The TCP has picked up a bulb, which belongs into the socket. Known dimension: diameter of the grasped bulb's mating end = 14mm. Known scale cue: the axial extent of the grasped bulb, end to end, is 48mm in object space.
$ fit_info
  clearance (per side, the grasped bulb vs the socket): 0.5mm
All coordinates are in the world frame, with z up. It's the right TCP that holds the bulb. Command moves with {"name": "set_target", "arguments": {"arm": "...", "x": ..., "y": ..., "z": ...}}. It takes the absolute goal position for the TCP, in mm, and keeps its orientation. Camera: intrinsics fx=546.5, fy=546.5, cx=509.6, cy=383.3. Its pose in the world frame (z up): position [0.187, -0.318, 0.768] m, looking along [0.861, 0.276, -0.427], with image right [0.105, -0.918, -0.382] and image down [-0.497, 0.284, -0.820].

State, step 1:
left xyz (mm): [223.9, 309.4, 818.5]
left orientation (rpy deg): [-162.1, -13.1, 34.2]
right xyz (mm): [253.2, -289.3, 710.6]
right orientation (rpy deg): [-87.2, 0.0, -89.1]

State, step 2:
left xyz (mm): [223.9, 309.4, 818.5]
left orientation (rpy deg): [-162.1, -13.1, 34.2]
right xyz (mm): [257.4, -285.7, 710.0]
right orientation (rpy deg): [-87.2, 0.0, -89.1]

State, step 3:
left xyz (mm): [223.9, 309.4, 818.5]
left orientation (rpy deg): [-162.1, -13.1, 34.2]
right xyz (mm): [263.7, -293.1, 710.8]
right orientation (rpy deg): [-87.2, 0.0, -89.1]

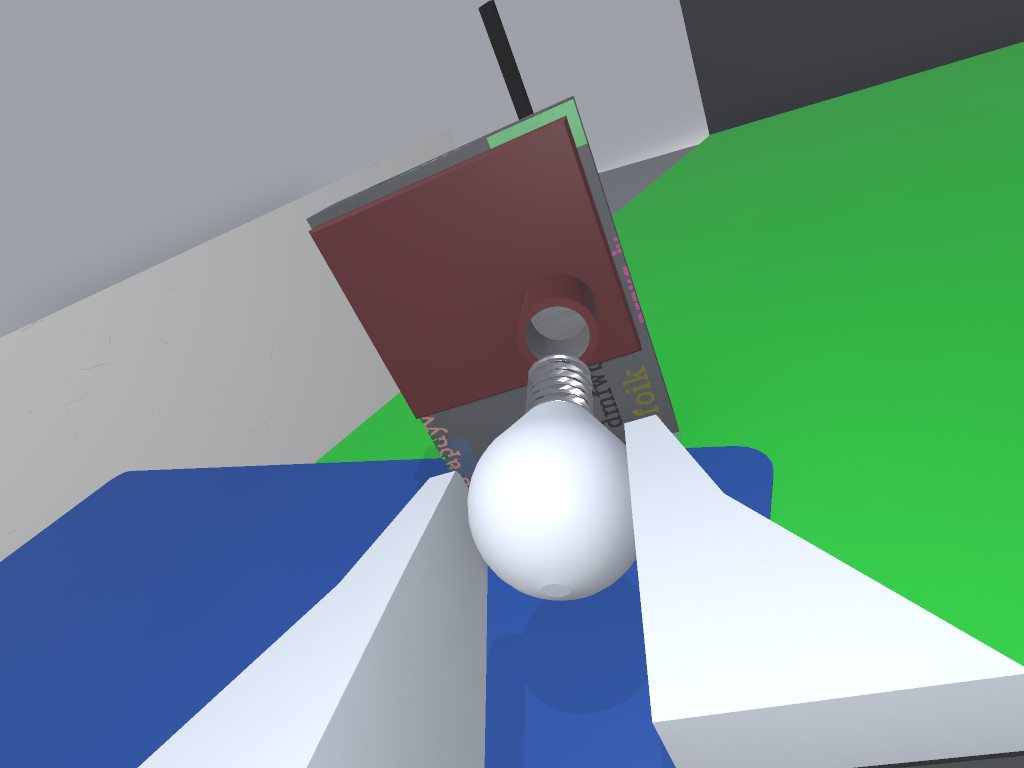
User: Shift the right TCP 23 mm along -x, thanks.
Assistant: {"name": "set_target", "arguments": {"arm": "right", "x": 240.7, "y": -293.1, "z": 710.8}}
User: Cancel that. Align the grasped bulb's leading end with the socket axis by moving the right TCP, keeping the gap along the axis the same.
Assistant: {"name": "set_target", "arguments": {"arm": "right", "x": 263.7, "y": -293.4, "z": 714.3}}
